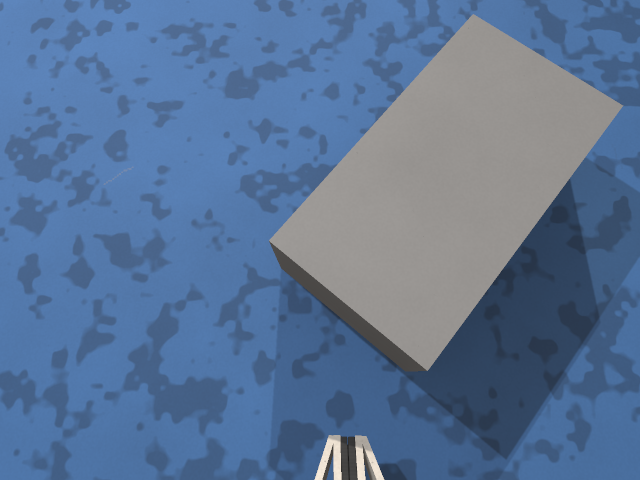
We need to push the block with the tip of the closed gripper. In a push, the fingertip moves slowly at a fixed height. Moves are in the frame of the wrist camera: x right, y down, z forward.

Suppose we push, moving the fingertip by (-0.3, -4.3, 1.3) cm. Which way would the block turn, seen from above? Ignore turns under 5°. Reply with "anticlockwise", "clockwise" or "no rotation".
clockwise

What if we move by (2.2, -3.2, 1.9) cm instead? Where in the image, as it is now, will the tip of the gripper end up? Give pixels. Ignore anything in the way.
(414, 312)
